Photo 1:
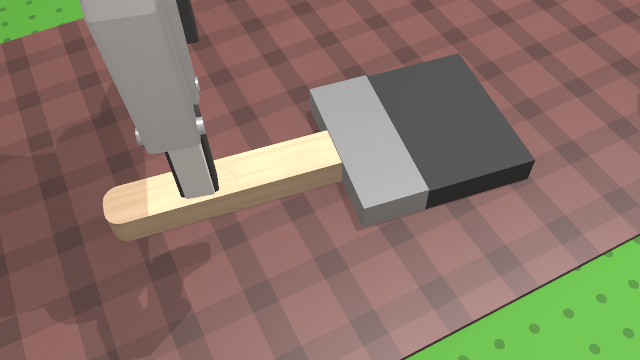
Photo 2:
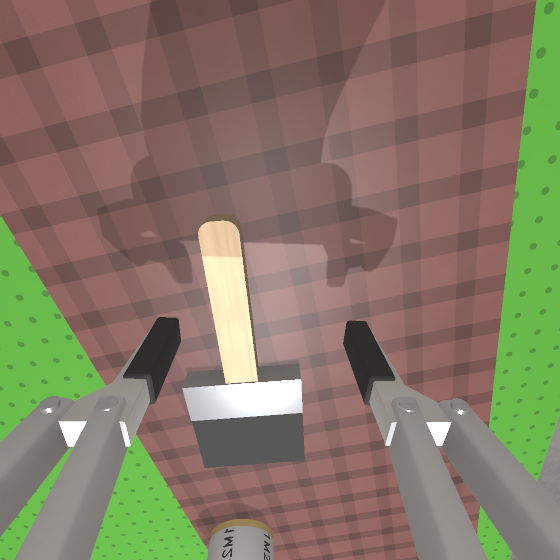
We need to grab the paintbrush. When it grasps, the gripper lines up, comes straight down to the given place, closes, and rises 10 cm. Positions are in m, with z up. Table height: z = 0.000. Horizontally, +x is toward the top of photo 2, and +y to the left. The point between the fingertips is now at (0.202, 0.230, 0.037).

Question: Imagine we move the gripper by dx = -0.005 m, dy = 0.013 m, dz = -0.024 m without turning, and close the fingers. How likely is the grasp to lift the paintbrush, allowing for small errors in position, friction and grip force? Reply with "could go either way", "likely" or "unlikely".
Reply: could go either way
